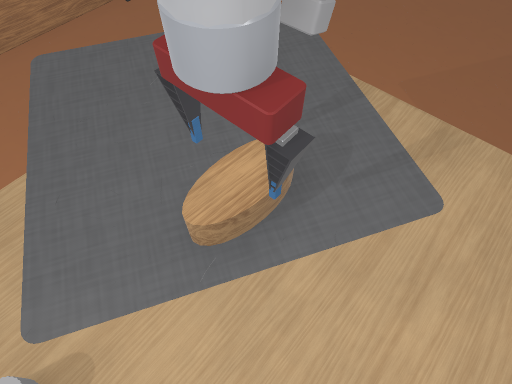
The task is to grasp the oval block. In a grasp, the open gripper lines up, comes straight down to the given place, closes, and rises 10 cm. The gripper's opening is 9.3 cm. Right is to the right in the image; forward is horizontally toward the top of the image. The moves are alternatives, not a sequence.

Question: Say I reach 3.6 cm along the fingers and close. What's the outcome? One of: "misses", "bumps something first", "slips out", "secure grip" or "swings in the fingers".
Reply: secure grip

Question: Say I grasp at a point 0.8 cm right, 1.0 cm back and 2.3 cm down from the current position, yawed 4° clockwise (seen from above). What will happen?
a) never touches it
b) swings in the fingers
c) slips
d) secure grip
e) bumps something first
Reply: d

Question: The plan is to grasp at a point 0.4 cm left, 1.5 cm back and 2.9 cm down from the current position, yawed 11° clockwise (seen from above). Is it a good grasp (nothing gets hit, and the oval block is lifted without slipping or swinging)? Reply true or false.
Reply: true

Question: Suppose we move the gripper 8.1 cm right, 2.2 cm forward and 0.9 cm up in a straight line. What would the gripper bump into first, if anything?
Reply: Nothing

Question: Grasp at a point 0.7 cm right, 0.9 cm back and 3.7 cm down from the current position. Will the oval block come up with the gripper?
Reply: Yes

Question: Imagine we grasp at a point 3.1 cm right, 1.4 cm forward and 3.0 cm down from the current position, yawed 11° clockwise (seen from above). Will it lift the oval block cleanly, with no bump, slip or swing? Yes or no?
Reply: Yes
